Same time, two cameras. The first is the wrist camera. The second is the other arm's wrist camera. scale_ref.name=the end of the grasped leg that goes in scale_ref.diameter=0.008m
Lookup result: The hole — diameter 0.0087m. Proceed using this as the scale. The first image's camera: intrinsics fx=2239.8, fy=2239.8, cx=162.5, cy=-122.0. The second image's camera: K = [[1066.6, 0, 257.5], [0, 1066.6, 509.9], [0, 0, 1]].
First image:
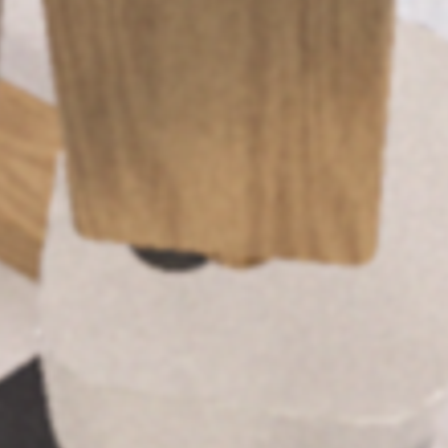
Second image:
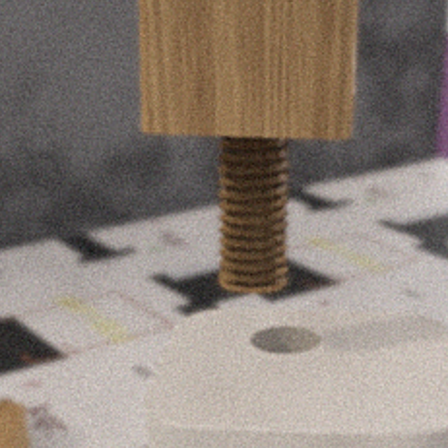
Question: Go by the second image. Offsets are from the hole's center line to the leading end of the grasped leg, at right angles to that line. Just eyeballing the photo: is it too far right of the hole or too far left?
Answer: It's too far left.
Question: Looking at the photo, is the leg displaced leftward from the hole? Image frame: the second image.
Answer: Yes
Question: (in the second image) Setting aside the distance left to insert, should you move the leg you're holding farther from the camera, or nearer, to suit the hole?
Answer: Farther
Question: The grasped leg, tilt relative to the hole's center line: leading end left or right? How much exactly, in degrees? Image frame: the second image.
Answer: Left, 1°
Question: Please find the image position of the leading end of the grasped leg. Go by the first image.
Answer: (241, 224)
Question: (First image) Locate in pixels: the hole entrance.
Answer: (176, 222)
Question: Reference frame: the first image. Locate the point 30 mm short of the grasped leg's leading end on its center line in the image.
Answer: (235, 31)
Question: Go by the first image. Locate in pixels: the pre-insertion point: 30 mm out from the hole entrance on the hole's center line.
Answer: (173, 52)
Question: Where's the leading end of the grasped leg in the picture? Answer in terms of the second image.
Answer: (252, 283)
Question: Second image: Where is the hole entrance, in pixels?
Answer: (285, 339)
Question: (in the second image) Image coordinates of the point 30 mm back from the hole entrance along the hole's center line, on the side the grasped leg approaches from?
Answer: (285, 79)
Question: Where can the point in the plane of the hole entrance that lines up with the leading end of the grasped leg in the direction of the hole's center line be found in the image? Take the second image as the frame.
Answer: (254, 357)
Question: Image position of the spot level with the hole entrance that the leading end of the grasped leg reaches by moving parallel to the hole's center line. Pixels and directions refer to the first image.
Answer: (239, 269)
